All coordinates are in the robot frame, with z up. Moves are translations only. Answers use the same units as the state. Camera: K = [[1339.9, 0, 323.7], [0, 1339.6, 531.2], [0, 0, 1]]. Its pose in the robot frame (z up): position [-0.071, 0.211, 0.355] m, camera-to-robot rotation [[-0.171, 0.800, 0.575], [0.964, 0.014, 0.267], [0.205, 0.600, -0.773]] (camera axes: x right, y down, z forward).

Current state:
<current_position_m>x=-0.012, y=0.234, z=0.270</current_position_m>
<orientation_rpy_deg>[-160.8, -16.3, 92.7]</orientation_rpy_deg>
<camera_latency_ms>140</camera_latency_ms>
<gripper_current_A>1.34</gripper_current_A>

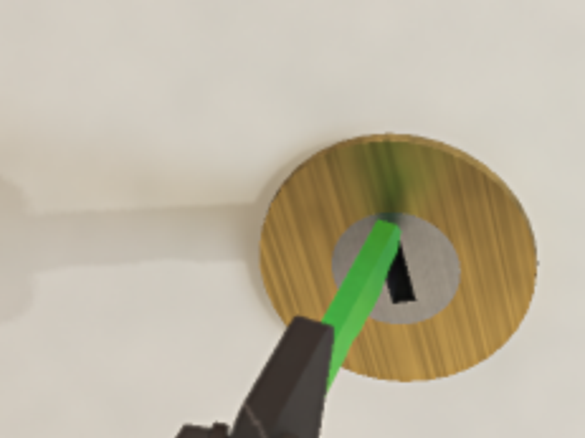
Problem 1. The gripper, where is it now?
x=-0.012, y=0.234, z=0.270
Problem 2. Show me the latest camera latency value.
140 ms
